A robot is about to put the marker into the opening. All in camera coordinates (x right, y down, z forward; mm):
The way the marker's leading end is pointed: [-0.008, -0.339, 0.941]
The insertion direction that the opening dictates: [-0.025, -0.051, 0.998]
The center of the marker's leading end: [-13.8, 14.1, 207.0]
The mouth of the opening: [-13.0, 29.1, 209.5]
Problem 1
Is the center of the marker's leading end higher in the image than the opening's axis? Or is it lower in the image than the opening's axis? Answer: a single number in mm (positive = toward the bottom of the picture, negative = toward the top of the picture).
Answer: -15.1
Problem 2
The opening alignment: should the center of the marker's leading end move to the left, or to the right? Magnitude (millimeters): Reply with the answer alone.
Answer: 0.9 mm right
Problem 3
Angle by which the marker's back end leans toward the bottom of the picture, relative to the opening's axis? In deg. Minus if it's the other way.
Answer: 17
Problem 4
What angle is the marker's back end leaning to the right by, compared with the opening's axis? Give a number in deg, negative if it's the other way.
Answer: -1
